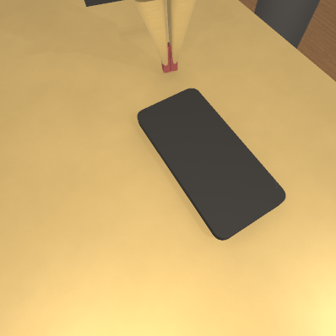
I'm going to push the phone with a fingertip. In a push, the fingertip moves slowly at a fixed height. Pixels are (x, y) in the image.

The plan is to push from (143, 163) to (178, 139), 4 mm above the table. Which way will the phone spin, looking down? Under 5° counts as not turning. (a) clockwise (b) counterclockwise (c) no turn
a

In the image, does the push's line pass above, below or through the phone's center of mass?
Above it

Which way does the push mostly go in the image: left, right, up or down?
right
